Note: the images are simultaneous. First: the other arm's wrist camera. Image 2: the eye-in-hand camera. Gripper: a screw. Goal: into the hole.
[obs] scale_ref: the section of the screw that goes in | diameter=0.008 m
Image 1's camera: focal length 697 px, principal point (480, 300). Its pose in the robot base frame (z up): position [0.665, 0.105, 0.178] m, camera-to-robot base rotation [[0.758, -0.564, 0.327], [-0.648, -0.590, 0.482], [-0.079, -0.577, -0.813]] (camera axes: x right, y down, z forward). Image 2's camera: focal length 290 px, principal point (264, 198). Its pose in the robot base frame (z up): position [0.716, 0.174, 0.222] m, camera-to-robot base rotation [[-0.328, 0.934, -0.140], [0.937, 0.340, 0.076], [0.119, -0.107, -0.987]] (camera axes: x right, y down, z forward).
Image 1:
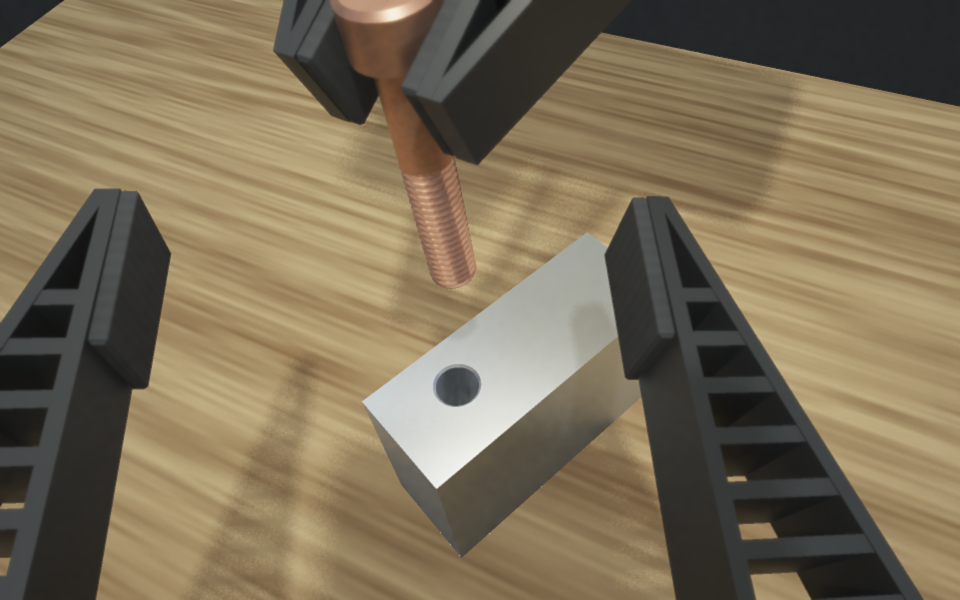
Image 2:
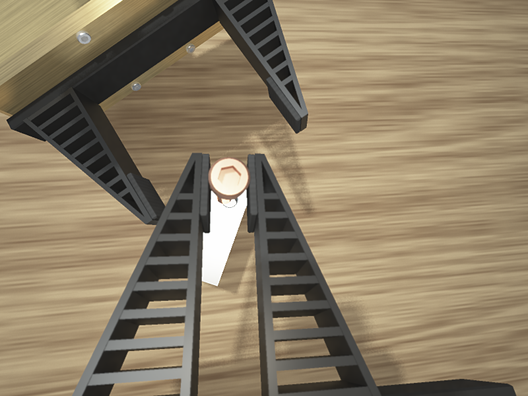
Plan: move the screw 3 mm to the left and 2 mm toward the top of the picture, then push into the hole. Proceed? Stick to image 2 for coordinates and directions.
No. That move goes the wrong way. Tilt the screw's top 3° to the left, pivoting on its tip. Move the screw 3 mm to the right and 2 mm toward the top of the picture. Then slide it straight in.
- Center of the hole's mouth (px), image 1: (457, 384)
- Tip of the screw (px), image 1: (453, 271)
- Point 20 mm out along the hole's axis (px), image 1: (445, 333)
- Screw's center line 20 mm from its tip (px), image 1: (432, 183)
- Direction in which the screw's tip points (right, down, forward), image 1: [0.12, 0.59, 0.79]
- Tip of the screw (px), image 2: (224, 195)
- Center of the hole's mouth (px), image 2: (229, 199)
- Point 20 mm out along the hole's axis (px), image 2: (229, 195)
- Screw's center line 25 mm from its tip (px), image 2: (226, 188)
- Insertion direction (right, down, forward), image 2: [-0.12, 0.11, 0.99]
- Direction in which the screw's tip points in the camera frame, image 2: [-0.17, 0.11, 0.98]
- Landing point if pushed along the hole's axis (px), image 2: (225, 203)
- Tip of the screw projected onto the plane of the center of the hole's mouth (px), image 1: (473, 381)

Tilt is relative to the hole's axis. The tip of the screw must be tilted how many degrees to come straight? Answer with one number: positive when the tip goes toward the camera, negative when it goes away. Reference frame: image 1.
-2°

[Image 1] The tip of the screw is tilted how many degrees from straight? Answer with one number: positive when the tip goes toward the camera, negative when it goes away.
+2°
